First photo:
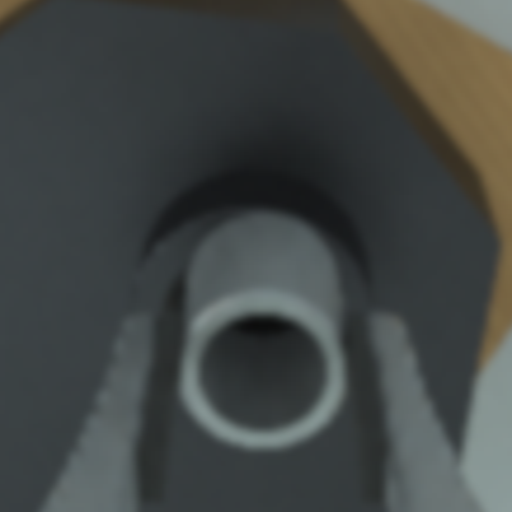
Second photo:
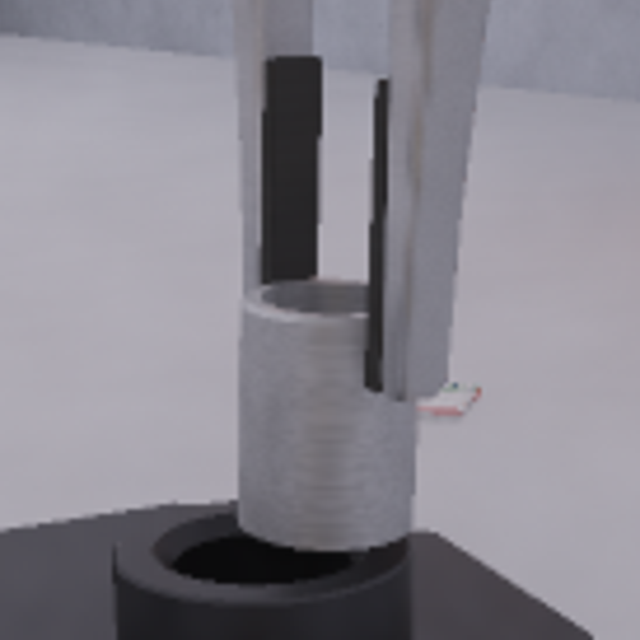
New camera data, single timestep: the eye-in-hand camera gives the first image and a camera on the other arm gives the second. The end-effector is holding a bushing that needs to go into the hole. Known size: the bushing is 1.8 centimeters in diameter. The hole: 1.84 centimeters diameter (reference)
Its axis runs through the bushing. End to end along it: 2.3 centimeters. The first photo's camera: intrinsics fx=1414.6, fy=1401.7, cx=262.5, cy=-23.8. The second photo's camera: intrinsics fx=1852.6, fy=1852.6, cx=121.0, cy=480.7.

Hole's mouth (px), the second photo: [261, 545]
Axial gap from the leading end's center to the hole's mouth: 2.0 mm
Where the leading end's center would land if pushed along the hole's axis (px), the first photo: [263, 276]
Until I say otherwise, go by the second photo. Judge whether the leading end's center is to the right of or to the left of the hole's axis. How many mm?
6.6 mm right
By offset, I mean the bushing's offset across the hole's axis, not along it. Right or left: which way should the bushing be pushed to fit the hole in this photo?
It should be pushed to the left.
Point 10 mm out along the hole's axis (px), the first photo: [246, 364]
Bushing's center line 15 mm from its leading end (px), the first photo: [263, 338]
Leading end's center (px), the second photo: [324, 519]
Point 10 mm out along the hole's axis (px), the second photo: [258, 452]
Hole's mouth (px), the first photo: [250, 325]
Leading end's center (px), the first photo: [263, 283]
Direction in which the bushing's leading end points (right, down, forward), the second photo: [0.01, 0.95, 0.32]
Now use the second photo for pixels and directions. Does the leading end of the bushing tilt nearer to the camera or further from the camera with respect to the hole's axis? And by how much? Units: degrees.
1 degree further
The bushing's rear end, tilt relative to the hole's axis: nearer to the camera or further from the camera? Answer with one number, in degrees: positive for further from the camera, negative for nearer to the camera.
-1
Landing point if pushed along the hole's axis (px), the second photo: [325, 537]
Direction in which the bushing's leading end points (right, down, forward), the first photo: [0.00, -0.19, 0.98]
